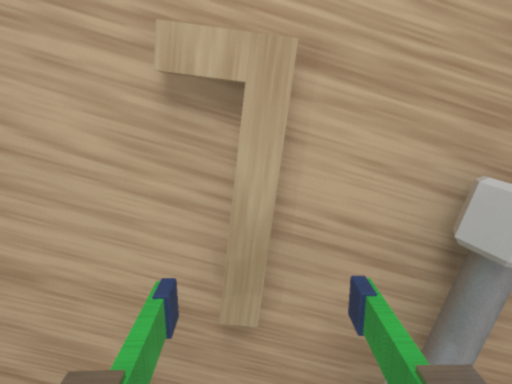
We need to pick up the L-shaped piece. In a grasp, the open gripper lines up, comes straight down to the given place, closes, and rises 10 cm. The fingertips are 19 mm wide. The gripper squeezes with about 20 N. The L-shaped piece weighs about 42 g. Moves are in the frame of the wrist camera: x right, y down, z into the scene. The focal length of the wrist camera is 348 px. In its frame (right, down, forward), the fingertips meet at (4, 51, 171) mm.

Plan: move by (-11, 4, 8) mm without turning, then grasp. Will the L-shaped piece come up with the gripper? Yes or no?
No
